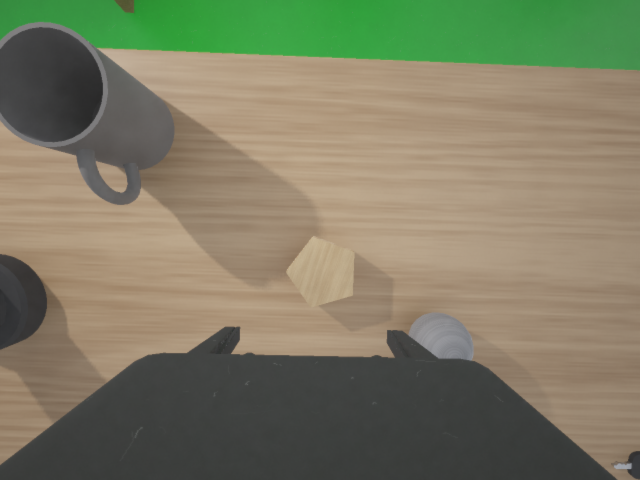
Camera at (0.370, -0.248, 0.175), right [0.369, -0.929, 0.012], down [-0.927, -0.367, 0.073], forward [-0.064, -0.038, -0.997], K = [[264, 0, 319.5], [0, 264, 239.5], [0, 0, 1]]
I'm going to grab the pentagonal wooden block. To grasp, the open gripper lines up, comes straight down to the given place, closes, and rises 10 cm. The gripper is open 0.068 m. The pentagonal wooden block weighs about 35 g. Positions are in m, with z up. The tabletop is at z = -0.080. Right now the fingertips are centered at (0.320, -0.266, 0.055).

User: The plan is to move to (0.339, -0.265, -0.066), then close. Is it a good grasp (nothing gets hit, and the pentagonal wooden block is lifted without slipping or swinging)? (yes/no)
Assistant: yes
